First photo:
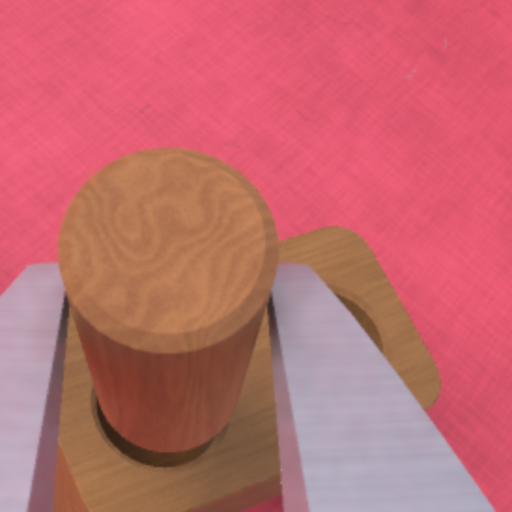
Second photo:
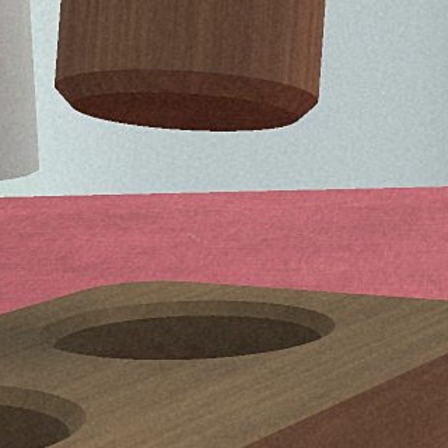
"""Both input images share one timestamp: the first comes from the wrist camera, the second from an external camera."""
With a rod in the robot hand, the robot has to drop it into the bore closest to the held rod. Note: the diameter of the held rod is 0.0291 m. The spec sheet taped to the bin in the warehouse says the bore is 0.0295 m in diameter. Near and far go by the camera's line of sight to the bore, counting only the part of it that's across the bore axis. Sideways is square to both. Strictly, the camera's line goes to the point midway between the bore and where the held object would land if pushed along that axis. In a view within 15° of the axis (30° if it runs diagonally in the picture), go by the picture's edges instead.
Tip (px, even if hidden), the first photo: [168, 384]
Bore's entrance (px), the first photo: [161, 404]
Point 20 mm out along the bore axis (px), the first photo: [182, 370]
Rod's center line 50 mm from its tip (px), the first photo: [168, 308]
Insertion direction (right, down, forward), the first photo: [-0.22, 0.55, 0.81]
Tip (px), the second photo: [184, 112]
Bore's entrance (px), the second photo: [185, 328]
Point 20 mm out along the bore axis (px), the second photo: [179, 146]
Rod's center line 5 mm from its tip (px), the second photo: [187, 67]
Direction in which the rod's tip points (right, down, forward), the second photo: [-0.08, 1.00, -0.04]
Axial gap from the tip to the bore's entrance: 23.1 mm
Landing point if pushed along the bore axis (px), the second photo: [191, 317]
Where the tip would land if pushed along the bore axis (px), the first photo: [145, 421]

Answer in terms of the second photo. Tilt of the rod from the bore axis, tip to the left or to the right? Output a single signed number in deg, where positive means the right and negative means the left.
-6

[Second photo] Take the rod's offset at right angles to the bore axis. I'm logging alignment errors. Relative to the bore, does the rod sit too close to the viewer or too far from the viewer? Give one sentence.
It sits too far from the viewer.

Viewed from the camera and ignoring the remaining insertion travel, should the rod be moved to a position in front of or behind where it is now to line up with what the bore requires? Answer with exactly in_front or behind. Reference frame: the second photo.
in_front

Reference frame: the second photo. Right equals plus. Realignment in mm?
-0.7 mm

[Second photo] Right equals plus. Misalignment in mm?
0.7 mm

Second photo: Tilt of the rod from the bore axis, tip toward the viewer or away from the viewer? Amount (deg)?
Toward, 14°

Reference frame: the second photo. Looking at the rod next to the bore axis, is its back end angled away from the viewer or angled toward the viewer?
Away

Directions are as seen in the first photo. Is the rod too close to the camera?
Yes.
